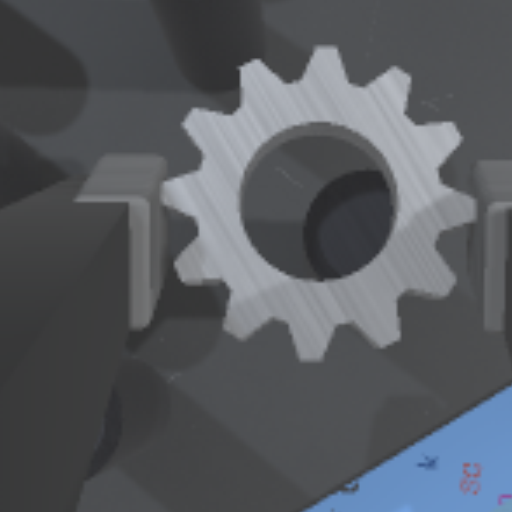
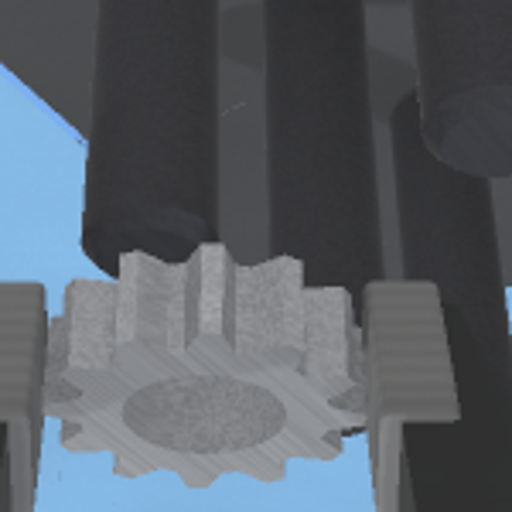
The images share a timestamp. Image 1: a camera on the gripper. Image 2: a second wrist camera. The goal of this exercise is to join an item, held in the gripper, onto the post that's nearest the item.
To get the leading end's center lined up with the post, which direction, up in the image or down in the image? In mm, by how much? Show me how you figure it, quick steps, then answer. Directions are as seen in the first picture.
Leading end at (317, 209), post at (369, 233)
Gap along the axis ≈ 5.6 mm
Pushed straight on, it lands at (316, 215)
Its miss has a component of 17.7 px up in the image
Scale that way ≈ 10.72 px/mm
Offset = 17.7 / 10.72 = 1.7 mm
=> down, 1.7 mm
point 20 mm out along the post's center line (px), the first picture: (379, 212)
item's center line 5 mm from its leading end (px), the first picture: (318, 204)
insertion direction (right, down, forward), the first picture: [0.02, 0.18, 0.98]
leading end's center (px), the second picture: (205, 327)
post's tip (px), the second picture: (149, 258)
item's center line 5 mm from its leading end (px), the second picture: (204, 383)
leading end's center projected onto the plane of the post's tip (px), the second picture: (205, 268)
